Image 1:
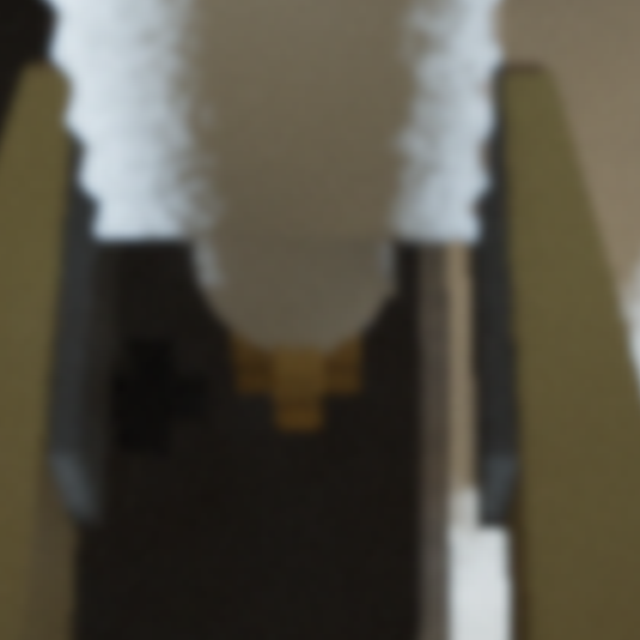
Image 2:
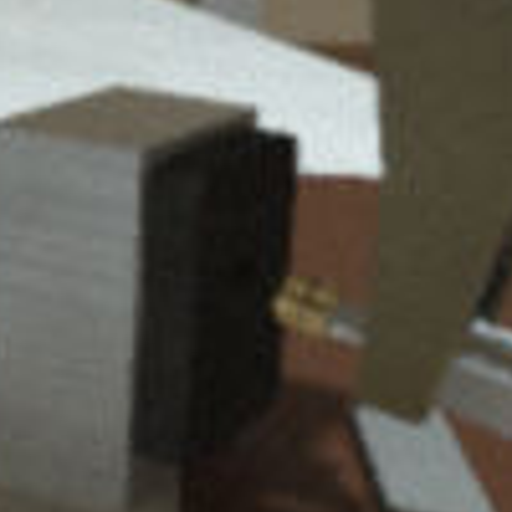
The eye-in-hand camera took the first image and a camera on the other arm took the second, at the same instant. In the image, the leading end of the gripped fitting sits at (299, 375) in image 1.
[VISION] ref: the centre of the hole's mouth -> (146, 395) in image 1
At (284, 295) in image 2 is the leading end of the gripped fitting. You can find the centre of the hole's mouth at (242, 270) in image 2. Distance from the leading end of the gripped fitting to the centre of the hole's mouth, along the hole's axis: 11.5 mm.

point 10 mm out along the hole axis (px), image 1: (130, 362)
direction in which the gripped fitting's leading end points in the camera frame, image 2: [-0.88, -0.36, 0.30]
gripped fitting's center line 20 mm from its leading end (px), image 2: (406, 342)
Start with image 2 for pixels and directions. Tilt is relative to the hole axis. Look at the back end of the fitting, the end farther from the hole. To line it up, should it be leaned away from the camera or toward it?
Toward it
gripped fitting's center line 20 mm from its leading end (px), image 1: (291, 232)
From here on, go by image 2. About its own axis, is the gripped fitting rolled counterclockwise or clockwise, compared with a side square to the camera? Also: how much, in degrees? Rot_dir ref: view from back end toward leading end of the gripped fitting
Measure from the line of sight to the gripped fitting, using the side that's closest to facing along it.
Unclear from this view: somewhere between 19° clockwise and 32° counterclockwise. I'd look again from closer, or from another side.
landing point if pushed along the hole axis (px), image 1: (305, 413)
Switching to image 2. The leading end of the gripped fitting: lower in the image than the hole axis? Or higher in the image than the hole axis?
lower
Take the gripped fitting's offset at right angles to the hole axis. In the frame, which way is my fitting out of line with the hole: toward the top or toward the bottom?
bottom
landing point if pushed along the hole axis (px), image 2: (215, 281)
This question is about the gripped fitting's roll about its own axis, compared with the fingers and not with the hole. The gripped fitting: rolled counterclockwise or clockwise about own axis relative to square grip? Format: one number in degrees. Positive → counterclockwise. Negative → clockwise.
0
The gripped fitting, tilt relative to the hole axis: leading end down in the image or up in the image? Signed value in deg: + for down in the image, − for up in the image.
-9
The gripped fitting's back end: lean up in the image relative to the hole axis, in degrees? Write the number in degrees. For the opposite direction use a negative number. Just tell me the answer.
-9
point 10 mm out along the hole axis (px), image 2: (300, 282)
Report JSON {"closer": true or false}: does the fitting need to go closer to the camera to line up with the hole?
{"closer": false}
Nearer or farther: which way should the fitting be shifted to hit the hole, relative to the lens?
Farther
